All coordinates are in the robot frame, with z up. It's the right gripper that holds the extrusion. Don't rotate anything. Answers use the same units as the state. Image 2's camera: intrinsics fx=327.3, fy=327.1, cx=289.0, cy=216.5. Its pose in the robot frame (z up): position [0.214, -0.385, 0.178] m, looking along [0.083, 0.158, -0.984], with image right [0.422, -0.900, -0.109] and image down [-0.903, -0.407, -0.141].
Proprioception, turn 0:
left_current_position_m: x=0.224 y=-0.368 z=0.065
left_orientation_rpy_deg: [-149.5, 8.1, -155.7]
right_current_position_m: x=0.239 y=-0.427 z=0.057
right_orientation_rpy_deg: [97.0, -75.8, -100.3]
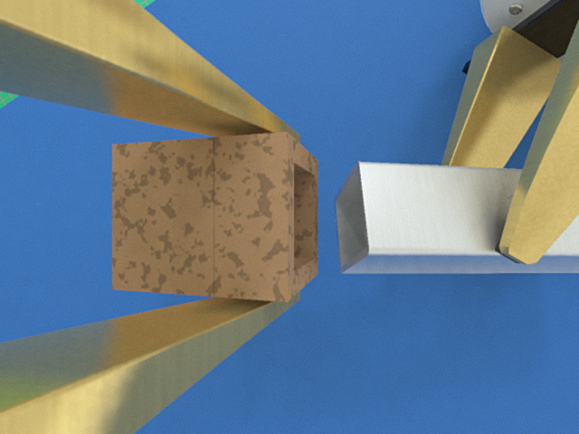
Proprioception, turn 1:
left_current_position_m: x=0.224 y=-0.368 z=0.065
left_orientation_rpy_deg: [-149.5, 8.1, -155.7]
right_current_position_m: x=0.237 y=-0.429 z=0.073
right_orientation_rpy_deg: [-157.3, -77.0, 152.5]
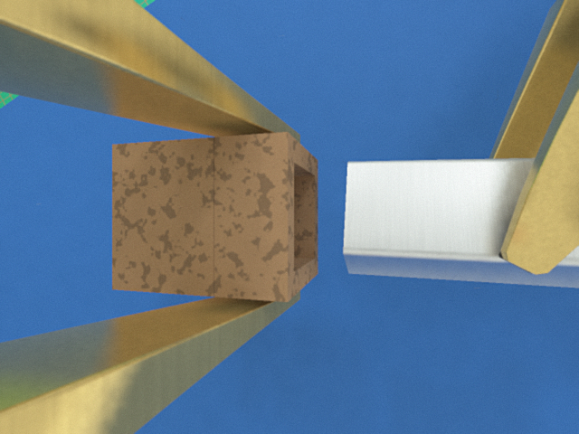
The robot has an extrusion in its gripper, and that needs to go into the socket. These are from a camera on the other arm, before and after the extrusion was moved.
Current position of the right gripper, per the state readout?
x=0.237 y=-0.429 z=0.073
